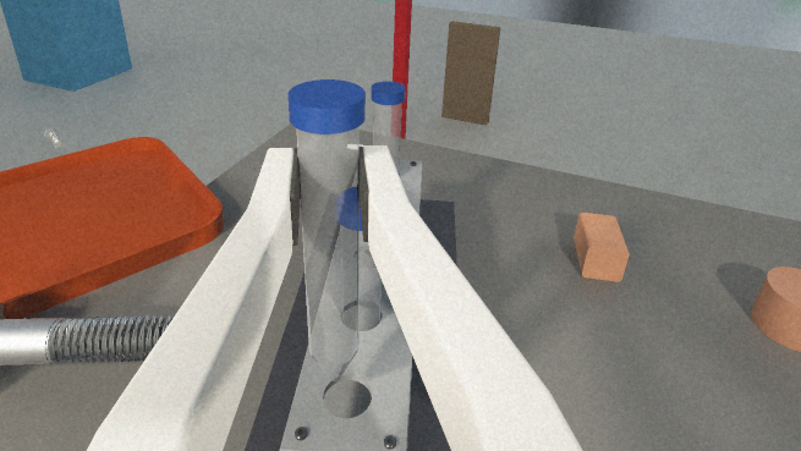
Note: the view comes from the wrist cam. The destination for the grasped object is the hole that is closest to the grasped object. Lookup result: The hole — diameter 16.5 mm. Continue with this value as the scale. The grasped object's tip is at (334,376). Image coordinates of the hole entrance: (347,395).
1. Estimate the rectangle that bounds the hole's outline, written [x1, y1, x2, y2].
[323, 374, 371, 418]
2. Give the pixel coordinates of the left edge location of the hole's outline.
(323,397)
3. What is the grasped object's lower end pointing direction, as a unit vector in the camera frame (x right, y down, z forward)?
[-0.03, 0.89, 0.45]
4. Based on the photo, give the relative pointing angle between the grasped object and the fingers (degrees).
90
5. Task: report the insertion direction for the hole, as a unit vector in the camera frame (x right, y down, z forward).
[-0.03, 0.89, 0.45]
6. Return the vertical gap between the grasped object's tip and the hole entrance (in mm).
12.1
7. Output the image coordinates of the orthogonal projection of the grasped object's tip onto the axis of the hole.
(347,371)
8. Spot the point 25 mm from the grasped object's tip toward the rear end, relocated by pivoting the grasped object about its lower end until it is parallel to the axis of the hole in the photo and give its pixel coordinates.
(333,319)
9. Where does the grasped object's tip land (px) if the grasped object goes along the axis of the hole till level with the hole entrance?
(335,400)
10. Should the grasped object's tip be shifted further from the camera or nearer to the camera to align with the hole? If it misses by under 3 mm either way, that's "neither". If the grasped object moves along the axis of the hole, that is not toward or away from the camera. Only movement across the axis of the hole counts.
neither
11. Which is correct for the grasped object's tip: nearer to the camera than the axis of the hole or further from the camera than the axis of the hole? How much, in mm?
1.6 mm nearer
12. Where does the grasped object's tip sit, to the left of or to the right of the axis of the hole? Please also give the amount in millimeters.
4.1 mm left
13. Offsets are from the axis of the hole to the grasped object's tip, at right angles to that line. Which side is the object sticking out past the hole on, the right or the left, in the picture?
left
